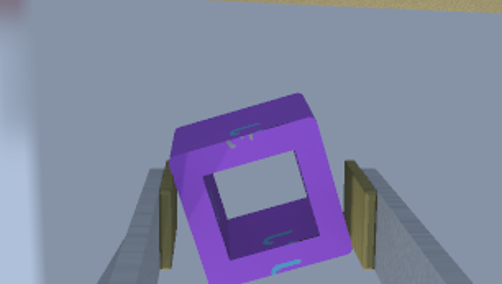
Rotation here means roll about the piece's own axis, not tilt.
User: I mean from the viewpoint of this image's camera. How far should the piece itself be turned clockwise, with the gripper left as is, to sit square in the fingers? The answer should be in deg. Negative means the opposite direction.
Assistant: +17

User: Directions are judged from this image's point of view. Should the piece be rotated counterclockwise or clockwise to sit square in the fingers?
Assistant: clockwise

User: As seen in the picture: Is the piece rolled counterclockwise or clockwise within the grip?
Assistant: counterclockwise

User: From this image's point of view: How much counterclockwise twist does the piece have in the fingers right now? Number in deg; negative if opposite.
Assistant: +17
